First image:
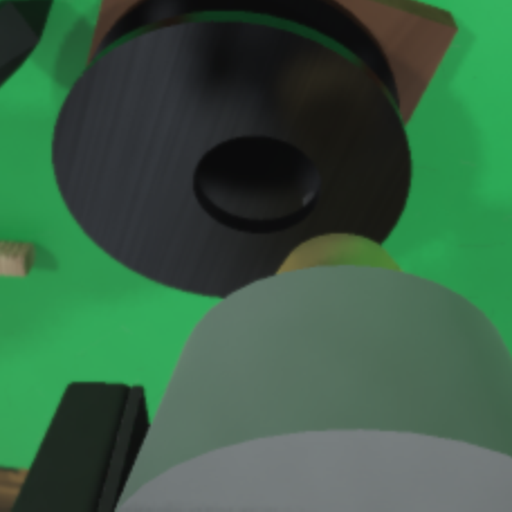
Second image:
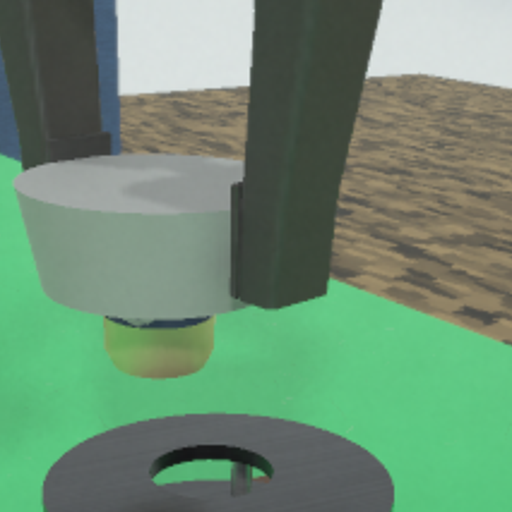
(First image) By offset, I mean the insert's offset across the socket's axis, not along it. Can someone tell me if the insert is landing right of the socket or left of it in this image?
It's landing right of it.
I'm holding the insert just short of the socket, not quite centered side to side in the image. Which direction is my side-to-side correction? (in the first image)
Leftward.
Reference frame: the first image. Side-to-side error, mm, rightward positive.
16.3 mm
